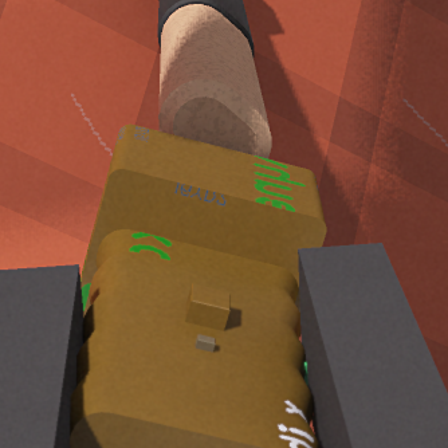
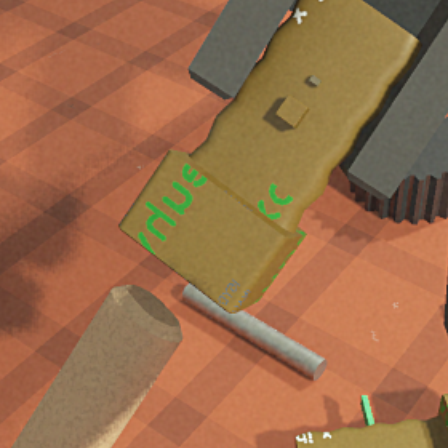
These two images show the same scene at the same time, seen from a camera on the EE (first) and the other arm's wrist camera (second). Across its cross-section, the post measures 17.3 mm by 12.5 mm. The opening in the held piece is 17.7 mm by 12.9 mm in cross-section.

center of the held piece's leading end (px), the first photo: [199, 222]
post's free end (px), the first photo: [215, 136]
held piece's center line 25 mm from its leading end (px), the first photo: [196, 303]
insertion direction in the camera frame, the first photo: [-0.07, -0.30, 0.95]
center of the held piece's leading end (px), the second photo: [191, 266]
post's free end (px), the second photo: [152, 305]
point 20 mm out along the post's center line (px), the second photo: [210, 217]
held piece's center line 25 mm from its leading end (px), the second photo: [264, 162]
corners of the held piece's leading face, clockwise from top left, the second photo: [114, 226], [157, 223], [259, 301], [231, 316]
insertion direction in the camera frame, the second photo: [-0.55, 0.81, 0.18]
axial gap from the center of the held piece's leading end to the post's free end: 8 mm
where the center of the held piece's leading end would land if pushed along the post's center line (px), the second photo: [170, 297]
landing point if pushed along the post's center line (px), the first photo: [198, 201]
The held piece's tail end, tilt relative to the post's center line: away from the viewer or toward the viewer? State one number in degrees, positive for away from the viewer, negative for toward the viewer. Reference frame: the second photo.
1.0
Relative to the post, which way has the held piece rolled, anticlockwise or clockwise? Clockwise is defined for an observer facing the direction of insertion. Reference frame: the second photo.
anticlockwise
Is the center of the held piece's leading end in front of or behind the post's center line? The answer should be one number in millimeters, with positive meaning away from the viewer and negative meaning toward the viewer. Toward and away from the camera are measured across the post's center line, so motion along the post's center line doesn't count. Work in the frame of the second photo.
10
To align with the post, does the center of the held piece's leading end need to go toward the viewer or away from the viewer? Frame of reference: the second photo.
toward
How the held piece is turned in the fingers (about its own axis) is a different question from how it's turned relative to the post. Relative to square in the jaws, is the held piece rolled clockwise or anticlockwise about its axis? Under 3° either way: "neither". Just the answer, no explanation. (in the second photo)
clockwise
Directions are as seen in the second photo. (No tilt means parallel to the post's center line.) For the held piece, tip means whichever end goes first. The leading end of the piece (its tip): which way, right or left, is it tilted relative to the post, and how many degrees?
Left, 1.8°
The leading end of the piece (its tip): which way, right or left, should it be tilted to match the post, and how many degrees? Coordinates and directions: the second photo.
Right, 1.8°
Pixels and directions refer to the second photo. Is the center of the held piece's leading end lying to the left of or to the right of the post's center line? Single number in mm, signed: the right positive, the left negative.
2
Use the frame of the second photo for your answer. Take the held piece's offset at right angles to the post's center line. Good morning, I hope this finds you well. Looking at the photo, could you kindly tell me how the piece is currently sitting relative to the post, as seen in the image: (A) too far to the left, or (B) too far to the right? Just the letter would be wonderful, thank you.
B
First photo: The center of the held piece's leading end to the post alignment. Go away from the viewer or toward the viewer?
toward
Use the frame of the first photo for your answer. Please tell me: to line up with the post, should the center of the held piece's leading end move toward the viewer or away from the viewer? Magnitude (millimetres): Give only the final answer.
10 mm toward
